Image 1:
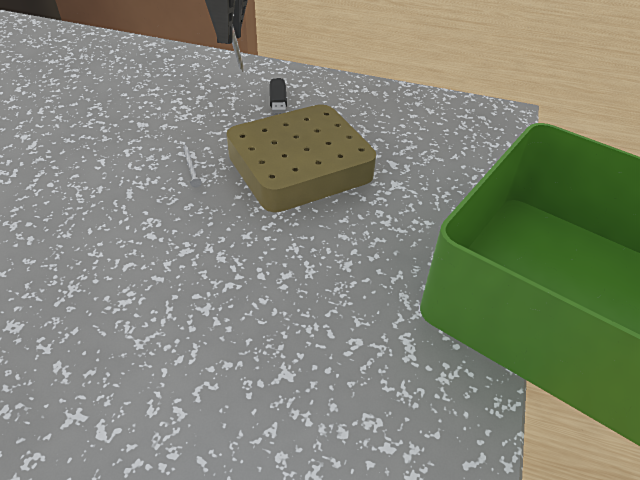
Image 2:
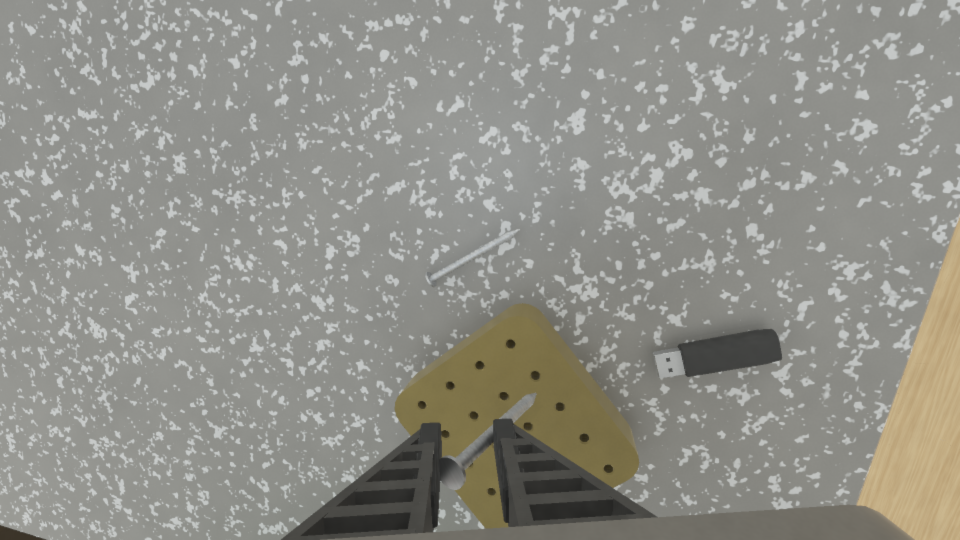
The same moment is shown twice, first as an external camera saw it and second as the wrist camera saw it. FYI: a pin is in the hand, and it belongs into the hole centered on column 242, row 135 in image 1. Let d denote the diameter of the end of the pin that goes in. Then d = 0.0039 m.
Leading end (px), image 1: [242, 71]
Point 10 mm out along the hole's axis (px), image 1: [241, 124]
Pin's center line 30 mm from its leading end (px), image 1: [234, 41]
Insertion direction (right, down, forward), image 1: [-0.03, 0.70, 0.71]
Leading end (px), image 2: [535, 393]
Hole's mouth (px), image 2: [510, 344]
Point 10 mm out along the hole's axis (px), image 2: [507, 352]
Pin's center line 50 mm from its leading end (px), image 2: [455, 468]
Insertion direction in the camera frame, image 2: [0.19, -0.19, 0.96]
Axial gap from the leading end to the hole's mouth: 47 mm
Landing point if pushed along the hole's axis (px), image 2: [542, 345]
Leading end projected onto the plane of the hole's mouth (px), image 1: [247, 125]
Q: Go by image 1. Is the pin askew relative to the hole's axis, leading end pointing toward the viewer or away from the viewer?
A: Away
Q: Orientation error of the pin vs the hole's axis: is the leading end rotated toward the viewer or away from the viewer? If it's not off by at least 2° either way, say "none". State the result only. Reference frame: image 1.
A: Away
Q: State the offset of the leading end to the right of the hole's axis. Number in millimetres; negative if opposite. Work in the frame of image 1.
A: 4
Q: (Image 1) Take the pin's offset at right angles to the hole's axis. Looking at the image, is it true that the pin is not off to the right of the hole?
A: No
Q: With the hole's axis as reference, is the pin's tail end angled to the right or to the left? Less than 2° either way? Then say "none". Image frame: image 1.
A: Left
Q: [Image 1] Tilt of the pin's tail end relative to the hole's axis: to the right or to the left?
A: Left
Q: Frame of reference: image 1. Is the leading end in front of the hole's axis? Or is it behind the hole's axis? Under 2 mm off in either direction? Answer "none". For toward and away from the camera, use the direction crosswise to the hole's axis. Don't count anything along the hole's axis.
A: Behind
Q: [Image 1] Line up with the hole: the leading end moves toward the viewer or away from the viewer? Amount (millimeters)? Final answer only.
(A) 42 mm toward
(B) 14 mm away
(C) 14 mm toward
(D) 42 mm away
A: C
